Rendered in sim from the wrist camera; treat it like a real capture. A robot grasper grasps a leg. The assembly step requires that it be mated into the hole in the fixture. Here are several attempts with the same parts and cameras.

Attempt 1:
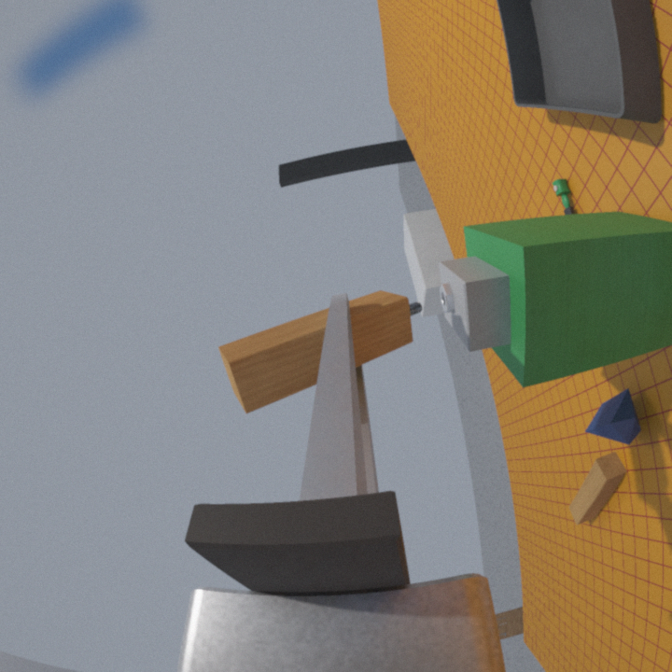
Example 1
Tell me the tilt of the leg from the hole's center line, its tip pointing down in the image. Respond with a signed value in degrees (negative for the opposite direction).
-9

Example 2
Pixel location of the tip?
[418, 306]

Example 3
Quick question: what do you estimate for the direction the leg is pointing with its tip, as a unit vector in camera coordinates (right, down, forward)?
[0.86, -0.33, 0.40]

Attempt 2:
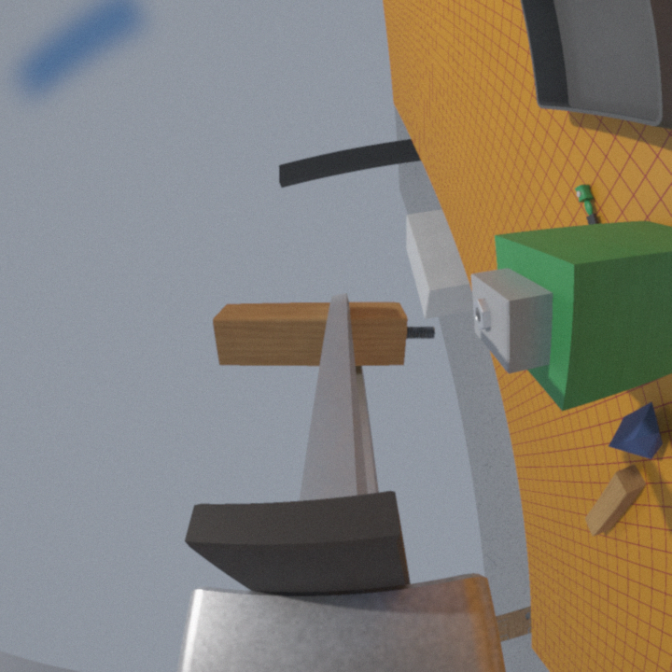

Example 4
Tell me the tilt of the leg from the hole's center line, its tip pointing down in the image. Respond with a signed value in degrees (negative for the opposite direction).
10

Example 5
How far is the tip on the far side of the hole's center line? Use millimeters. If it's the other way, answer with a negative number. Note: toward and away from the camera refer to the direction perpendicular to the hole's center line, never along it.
-2.1

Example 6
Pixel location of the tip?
[433, 332]

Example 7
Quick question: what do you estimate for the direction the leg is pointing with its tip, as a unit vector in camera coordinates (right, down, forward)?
[1.00, 0.00, -0.01]

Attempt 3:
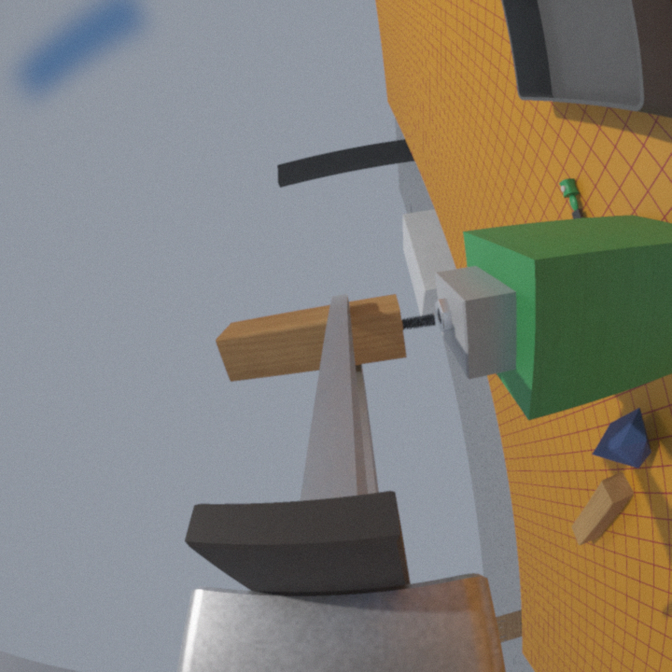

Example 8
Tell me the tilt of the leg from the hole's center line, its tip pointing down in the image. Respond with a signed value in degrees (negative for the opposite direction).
1

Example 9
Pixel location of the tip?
[434, 319]

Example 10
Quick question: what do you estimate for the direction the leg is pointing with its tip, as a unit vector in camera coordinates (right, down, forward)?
[0.98, -0.15, -0.16]

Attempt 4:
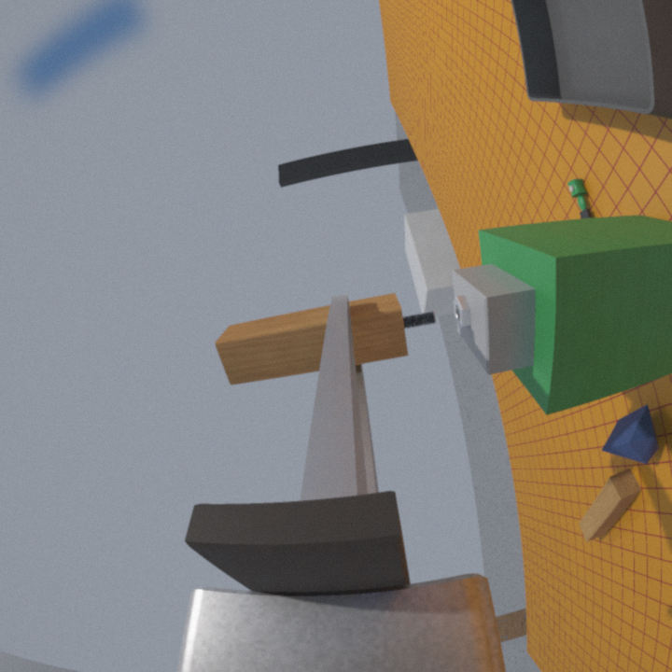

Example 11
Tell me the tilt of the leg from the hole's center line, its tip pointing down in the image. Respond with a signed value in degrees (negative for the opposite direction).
0

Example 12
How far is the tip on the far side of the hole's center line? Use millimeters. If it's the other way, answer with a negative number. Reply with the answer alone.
0.0

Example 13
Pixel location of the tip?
[434, 317]

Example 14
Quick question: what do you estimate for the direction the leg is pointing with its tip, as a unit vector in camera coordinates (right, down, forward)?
[0.98, -0.18, -0.12]

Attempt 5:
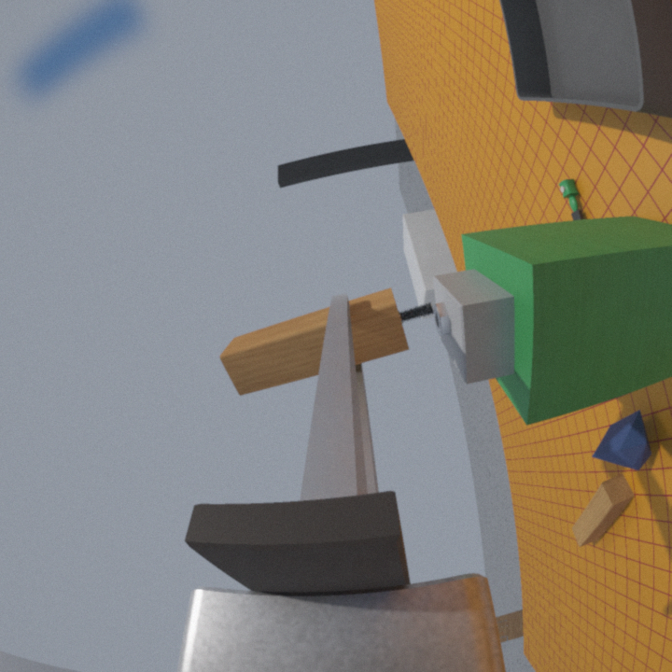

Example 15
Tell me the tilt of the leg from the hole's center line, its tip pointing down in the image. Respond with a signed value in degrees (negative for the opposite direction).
-6

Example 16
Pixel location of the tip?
[432, 307]

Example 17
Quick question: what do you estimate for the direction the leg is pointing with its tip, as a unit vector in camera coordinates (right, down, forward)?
[0.94, -0.28, -0.20]

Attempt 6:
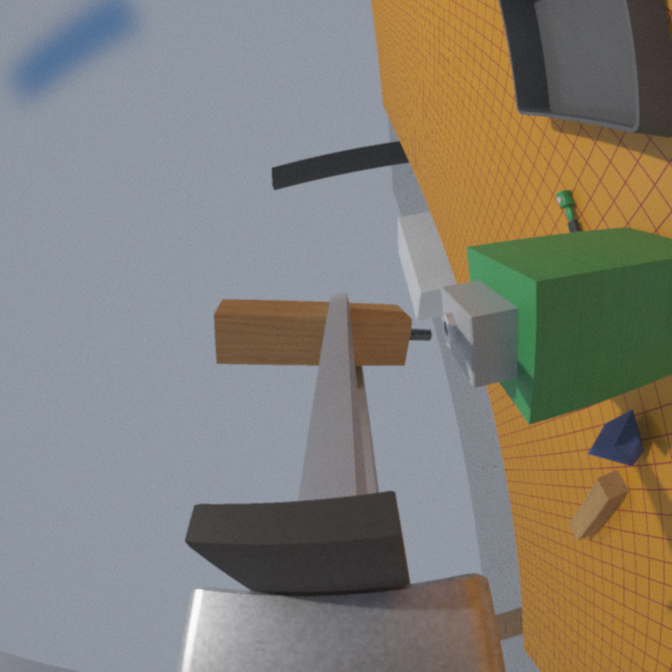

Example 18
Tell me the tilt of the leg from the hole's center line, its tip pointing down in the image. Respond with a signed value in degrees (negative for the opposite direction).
11

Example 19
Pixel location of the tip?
[429, 334]

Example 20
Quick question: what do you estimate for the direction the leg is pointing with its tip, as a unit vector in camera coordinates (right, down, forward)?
[0.99, 0.02, 0.17]

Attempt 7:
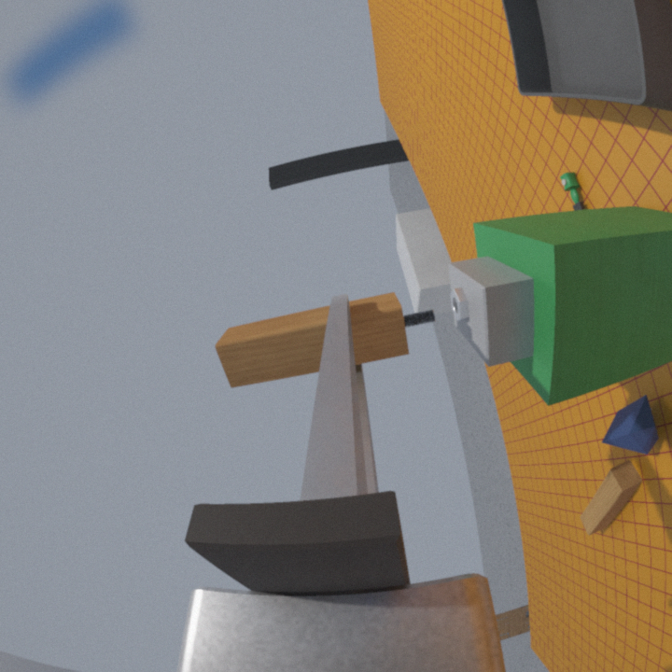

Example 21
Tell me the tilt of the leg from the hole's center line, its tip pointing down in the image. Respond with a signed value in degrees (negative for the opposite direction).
0

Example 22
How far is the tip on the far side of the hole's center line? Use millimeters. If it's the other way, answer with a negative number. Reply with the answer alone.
2.5

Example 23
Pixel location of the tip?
[433, 315]

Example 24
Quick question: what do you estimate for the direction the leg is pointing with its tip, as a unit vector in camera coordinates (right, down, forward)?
[0.98, -0.20, -0.10]

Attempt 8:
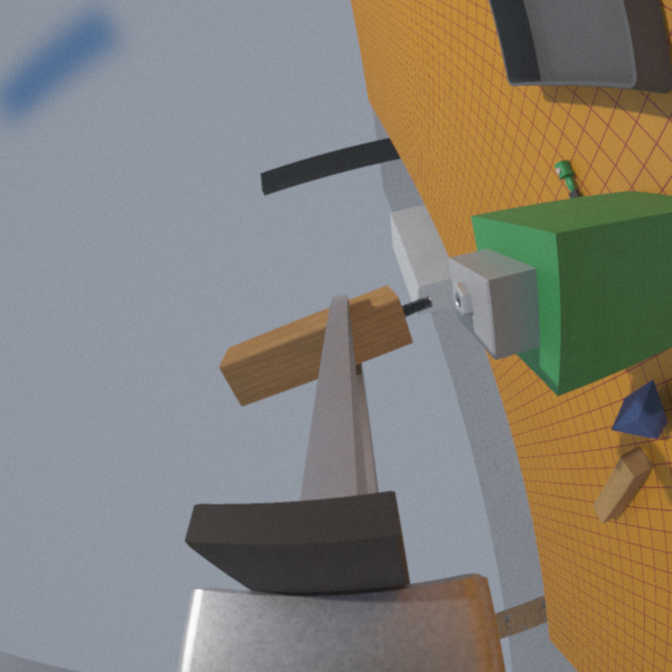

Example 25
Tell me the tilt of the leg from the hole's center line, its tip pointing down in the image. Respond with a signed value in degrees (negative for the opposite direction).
-6

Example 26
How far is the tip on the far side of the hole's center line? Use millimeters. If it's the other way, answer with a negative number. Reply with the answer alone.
5.8

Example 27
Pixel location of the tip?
[430, 301]

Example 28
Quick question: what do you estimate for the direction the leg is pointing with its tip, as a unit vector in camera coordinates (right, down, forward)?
[0.93, -0.36, -0.07]
